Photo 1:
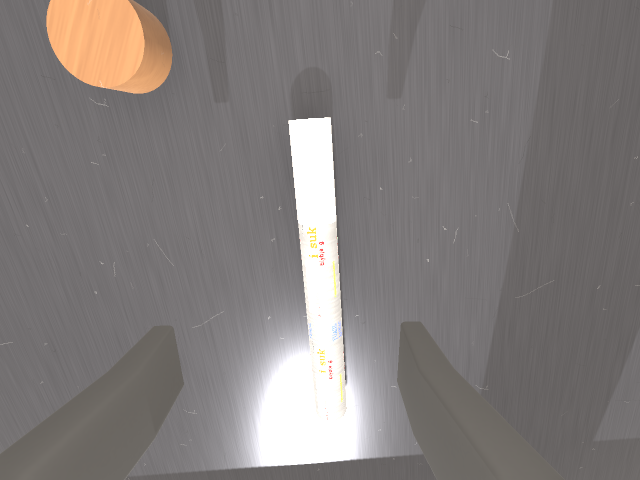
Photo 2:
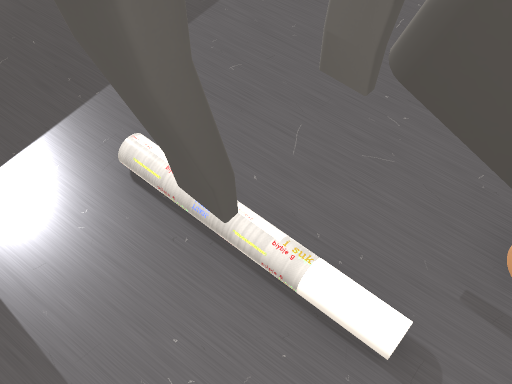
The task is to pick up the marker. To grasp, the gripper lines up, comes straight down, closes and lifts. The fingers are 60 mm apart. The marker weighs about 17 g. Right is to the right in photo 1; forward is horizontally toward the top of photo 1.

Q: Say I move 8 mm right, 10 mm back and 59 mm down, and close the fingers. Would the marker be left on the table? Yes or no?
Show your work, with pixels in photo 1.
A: Open fingertips: (252, 291) and (385, 288)
Their height above the table: 8 mm
Way in: clear.
The fingers overlap it by 8 mm from their tips.
Width at the pads: 16 mm
Once gripped, the pads press on it head-on.
Weight: about 17 g
Center of mass: (321, 284), 3 mm horizontally from the middle of where it's gripped
The pads can hold that.
Answer: No

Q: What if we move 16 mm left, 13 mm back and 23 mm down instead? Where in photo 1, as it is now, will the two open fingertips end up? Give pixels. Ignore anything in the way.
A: (165, 346) and (335, 343)
